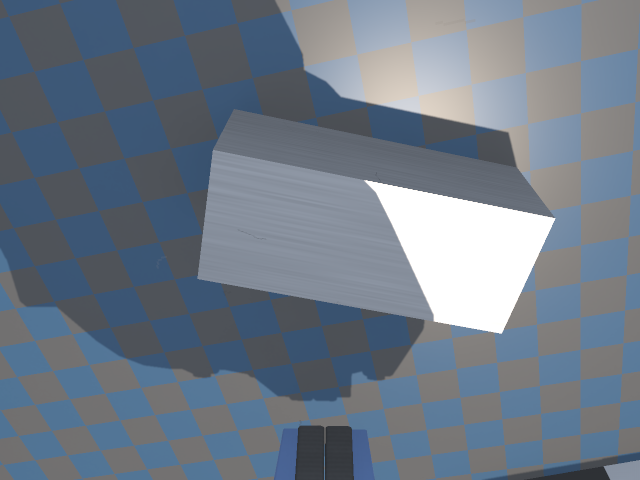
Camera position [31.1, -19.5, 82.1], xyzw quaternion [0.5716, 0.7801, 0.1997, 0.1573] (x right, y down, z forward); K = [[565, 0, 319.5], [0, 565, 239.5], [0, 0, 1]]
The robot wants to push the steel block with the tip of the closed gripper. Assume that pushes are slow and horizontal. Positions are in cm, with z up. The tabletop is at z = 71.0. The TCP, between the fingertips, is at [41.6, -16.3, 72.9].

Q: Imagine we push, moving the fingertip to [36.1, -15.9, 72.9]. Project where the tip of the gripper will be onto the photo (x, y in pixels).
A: [432, 270]

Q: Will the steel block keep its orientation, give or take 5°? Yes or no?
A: No

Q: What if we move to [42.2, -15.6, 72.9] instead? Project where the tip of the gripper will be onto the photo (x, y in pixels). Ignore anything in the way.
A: [346, 474]

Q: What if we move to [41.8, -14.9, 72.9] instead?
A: [377, 468]
